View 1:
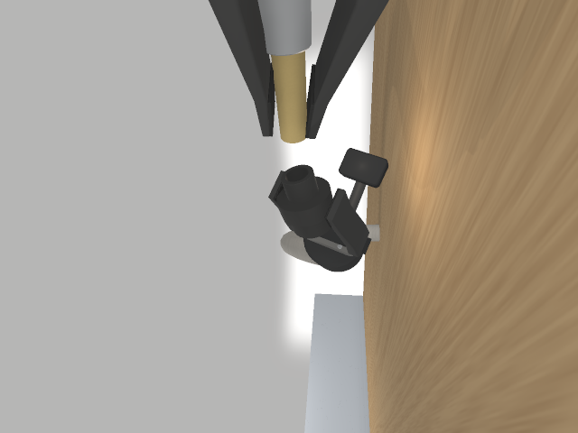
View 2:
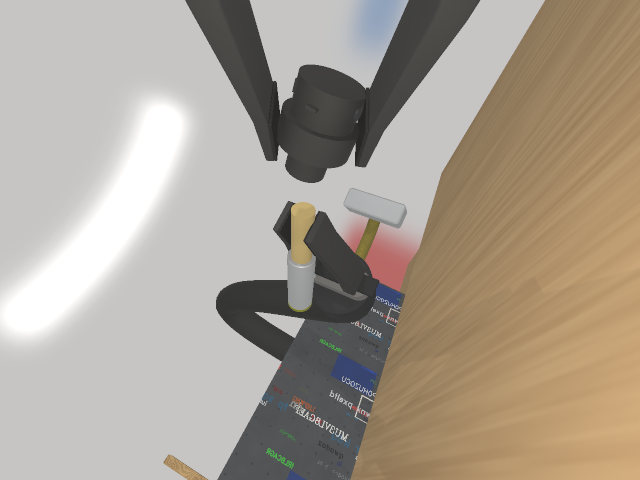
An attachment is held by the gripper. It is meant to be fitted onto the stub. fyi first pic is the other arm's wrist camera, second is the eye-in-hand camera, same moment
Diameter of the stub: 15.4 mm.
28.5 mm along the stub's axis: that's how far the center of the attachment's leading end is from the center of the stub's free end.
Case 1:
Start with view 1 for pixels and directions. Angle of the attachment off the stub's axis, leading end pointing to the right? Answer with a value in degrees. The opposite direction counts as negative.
-12
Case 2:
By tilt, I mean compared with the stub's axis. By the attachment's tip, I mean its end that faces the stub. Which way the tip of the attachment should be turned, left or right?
It should be turned to the right.
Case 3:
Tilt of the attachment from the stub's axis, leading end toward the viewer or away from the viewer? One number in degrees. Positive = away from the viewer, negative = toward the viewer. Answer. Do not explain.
8
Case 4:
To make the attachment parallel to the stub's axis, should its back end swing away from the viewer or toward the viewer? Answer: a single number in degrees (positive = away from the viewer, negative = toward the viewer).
8
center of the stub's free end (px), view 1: (293,135)
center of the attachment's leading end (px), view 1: (296,174)
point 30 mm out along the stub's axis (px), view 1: (296,176)
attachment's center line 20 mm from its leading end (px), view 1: (304,197)
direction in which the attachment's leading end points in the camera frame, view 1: [-0.30, -0.69, -0.65]
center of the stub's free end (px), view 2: (303,210)
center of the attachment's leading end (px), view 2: (304,170)
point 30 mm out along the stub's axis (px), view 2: (304,167)
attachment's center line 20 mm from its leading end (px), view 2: (315,136)
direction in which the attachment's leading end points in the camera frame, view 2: [-0.28, 0.62, 0.73]
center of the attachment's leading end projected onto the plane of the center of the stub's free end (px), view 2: (303,210)
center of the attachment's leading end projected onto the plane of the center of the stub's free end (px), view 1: (293,135)
